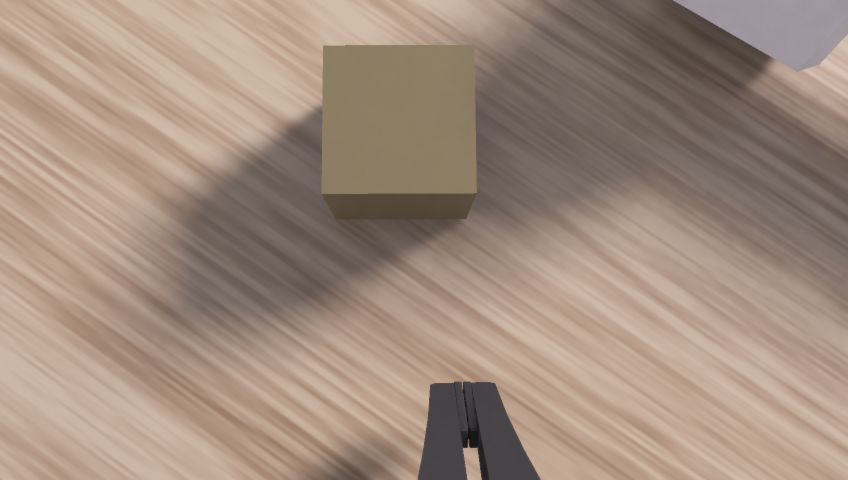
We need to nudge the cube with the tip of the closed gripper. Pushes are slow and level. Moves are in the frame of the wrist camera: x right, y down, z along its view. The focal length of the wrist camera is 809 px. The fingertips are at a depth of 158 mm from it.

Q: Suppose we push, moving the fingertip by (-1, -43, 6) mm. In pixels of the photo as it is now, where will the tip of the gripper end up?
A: (457, 169)

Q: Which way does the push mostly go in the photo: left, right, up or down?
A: up

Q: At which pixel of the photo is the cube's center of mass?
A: (399, 138)

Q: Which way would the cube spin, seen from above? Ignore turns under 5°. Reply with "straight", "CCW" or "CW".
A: CCW
